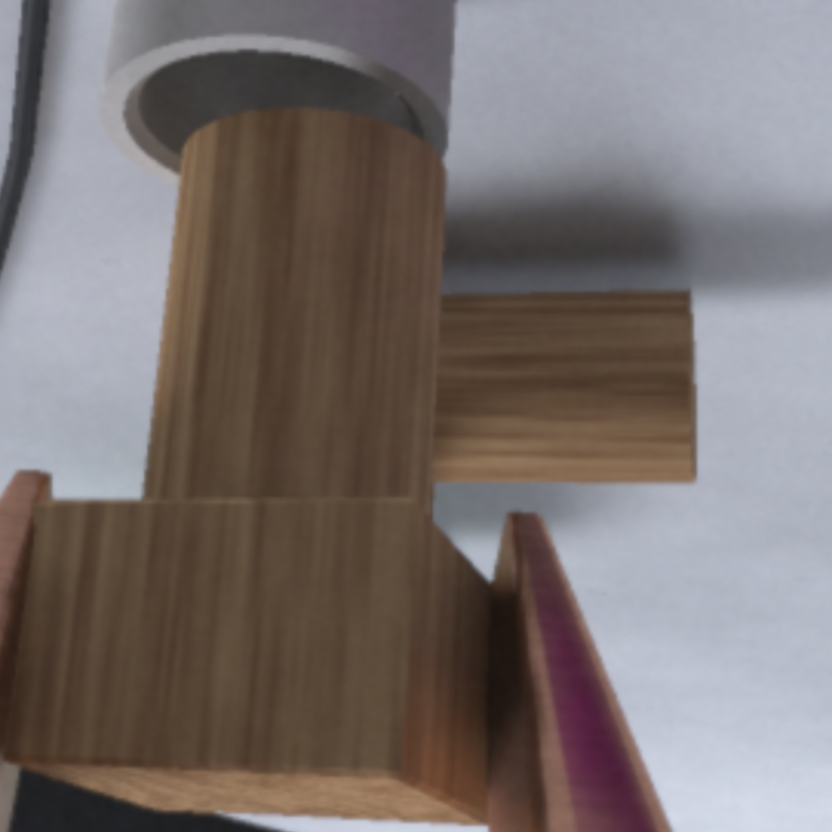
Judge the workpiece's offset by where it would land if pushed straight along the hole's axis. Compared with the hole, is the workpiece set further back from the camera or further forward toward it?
Further back

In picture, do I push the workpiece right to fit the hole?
No

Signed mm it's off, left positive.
-3.8 mm

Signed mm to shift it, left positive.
3.8 mm

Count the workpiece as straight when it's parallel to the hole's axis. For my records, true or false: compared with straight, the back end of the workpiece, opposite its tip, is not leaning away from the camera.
False

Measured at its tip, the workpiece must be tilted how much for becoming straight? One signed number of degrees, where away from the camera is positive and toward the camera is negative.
+3°

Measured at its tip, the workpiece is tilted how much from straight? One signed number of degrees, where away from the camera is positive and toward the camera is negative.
-3°
